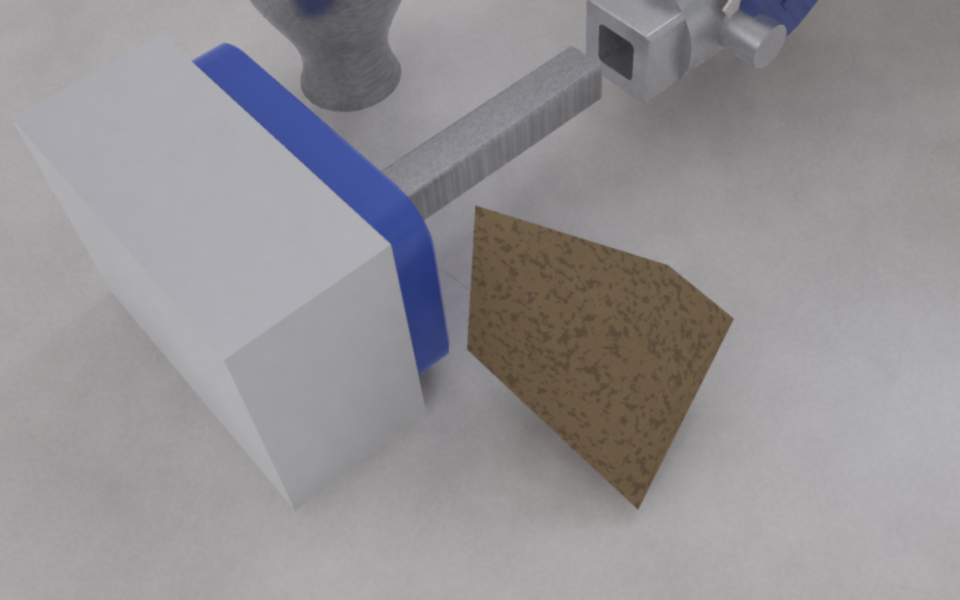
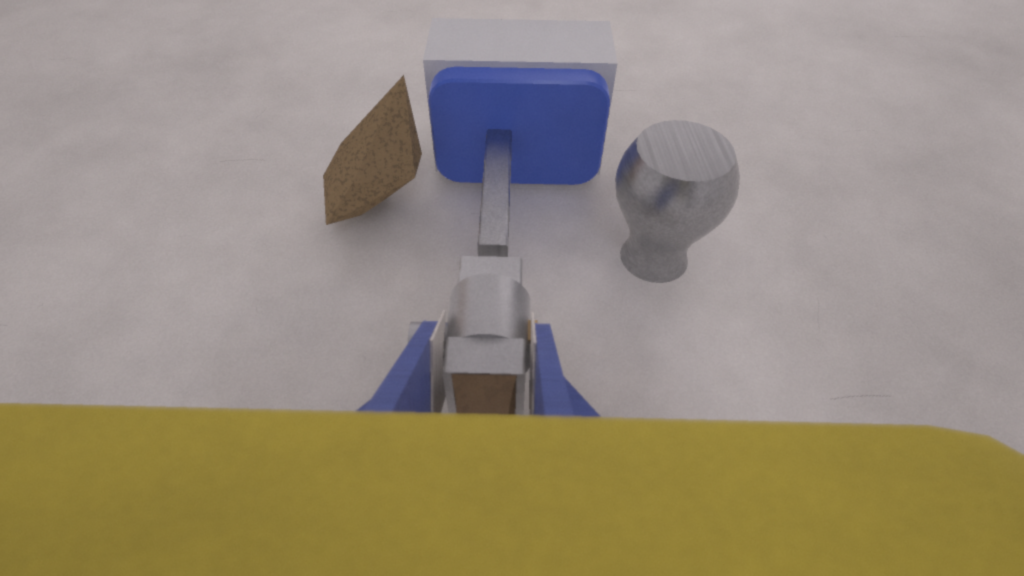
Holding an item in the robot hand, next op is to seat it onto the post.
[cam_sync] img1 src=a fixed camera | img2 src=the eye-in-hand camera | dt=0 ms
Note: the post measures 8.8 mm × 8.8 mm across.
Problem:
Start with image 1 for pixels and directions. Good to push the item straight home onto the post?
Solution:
Yes. It's lined up and straight, so guide it straight on.

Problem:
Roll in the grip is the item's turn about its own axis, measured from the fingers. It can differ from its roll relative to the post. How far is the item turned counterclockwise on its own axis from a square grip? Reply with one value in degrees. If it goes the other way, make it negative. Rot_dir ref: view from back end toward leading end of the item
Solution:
0.0

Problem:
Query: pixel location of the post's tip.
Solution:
[585, 72]

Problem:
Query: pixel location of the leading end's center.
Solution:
[615, 52]

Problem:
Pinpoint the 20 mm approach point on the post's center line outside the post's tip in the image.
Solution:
[658, 23]

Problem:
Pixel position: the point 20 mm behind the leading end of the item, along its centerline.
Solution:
[686, 4]

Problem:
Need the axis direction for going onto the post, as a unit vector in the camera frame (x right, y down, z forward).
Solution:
[-0.76, 0.56, -0.34]

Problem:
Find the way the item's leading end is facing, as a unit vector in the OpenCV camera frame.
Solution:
[-0.76, 0.56, -0.34]

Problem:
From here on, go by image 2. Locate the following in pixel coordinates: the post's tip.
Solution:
[492, 254]

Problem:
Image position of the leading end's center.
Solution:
[491, 276]

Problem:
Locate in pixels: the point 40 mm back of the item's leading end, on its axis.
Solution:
[484, 404]

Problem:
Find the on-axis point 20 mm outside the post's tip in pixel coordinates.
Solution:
[489, 310]

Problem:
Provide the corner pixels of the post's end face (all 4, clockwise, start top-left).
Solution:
[477, 244], [508, 244], [507, 265], [478, 264]

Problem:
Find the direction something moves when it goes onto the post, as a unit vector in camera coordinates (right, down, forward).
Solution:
[0.02, -0.77, 0.64]

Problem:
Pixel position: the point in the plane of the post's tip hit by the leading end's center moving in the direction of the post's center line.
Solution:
[492, 254]

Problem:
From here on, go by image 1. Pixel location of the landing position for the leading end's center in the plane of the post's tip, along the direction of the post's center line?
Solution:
[585, 72]

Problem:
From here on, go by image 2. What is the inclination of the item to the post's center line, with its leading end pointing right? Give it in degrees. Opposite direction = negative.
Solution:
0.0
